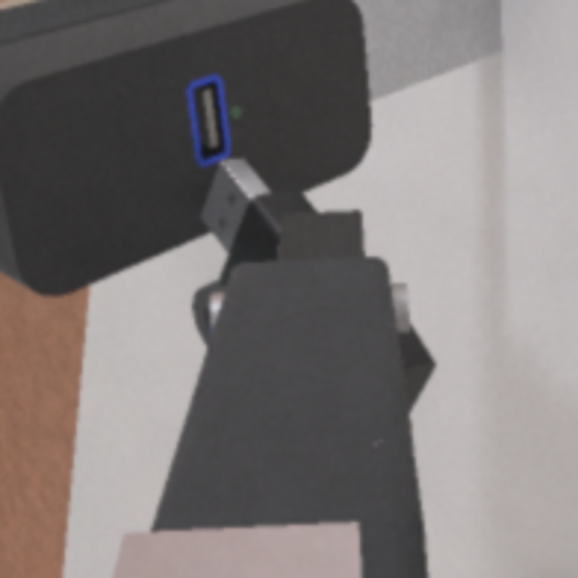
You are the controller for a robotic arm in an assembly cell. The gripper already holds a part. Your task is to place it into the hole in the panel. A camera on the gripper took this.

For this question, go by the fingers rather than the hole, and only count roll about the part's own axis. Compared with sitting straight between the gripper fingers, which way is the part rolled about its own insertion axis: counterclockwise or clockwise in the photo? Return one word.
clockwise
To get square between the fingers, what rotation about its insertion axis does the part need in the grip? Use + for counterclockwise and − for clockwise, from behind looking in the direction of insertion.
12°
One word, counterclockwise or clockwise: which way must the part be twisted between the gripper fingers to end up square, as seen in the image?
counterclockwise
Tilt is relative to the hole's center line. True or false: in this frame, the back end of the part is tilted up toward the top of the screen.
False
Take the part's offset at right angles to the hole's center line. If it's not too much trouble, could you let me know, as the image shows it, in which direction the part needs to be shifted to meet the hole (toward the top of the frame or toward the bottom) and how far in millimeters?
Toward the top of the frame, 9.7 mm
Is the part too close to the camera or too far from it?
Too far
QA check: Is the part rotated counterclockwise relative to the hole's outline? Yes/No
No
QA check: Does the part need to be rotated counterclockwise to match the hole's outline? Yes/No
Yes
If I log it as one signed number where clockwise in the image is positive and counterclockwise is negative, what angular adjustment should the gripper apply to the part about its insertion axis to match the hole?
-11°
